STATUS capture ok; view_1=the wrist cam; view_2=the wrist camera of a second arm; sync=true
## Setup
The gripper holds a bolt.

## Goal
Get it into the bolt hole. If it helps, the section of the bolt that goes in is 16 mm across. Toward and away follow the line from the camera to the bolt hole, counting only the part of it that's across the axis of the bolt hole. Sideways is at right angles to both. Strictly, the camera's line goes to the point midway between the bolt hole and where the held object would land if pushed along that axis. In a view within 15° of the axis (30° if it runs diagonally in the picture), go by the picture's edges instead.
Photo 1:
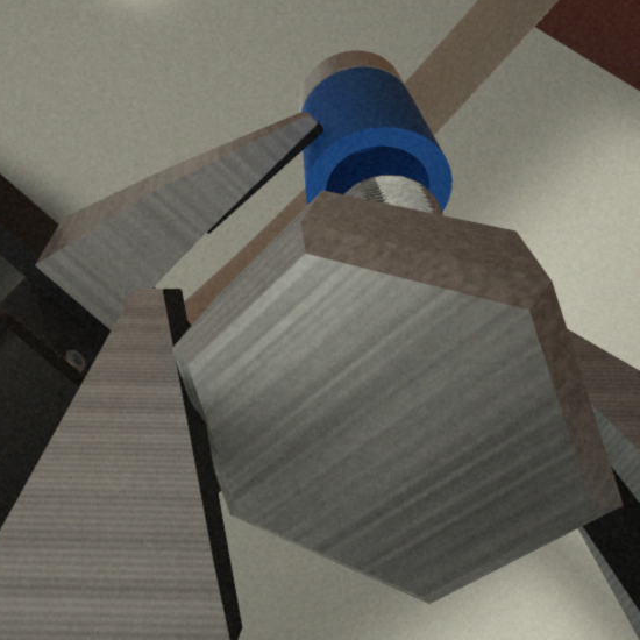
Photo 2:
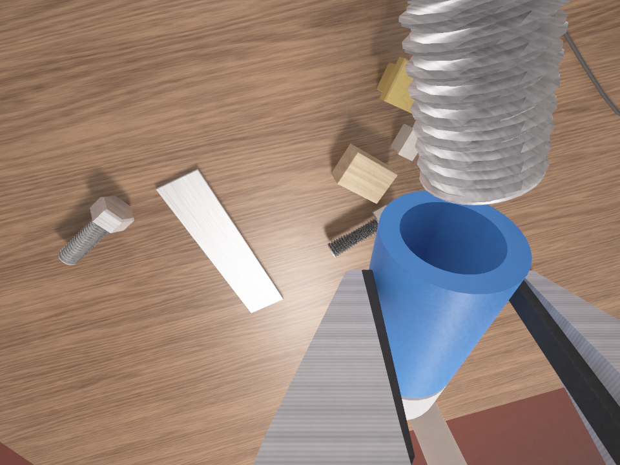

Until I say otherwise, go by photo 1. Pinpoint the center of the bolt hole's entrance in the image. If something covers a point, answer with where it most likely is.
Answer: (376, 189)
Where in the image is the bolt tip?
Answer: (387, 221)
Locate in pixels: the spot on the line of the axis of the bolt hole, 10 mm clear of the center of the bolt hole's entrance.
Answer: (384, 216)
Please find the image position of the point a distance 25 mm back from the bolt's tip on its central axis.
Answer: (382, 263)
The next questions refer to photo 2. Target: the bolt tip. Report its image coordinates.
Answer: (478, 172)
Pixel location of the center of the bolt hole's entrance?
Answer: (451, 234)
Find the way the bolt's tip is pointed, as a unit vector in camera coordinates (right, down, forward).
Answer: [0.30, 0.73, 0.61]
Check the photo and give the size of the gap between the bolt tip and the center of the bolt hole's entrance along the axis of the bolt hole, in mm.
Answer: 11.7
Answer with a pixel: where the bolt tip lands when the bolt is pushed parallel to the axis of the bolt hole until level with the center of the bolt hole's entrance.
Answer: (452, 233)
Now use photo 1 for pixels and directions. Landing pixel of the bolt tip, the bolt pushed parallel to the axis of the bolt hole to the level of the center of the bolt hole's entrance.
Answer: (377, 189)
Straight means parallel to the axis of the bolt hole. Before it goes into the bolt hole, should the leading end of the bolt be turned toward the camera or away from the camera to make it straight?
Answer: toward
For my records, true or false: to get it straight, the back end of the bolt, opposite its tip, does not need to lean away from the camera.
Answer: False
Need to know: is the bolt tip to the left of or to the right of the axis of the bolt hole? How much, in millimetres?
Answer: 0.3 mm right
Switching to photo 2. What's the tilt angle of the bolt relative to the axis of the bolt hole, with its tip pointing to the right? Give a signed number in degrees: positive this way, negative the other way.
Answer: 18
